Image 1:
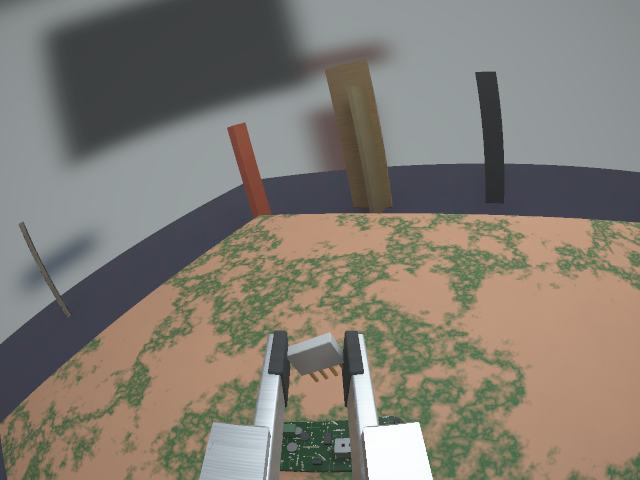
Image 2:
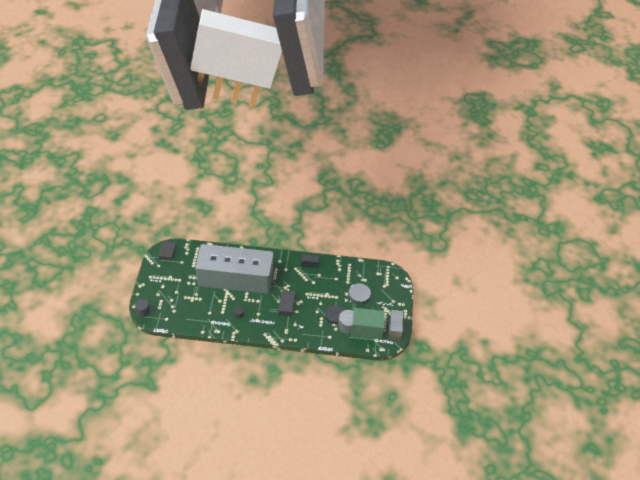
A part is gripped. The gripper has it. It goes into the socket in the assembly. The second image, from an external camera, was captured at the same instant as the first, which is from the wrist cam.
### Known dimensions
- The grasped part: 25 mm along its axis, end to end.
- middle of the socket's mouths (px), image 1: [354, 444]
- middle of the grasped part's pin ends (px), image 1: [331, 376]
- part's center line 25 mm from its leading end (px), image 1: [307, 344]
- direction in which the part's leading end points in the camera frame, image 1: [0.45, 0.81, 0.39]
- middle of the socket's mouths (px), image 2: [234, 259]
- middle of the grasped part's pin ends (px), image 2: [224, 99]
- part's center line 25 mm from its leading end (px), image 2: [243, 26]
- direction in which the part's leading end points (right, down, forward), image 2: [-0.28, 0.59, 0.76]
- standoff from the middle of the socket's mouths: 77.8 mm
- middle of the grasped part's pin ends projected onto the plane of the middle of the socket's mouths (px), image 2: [236, 267]
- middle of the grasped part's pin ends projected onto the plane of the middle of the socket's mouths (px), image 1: [352, 440]
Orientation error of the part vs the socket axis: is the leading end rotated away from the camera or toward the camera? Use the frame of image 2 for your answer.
away
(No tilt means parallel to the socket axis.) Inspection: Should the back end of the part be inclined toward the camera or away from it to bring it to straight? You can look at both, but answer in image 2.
The back end should be inclined 2.6° away from the camera.
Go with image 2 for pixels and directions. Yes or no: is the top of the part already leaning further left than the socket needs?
no
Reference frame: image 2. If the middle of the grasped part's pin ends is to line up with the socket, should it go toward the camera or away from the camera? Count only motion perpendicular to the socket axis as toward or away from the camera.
away
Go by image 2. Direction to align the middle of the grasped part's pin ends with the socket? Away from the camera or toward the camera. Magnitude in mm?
away, 3.6 mm
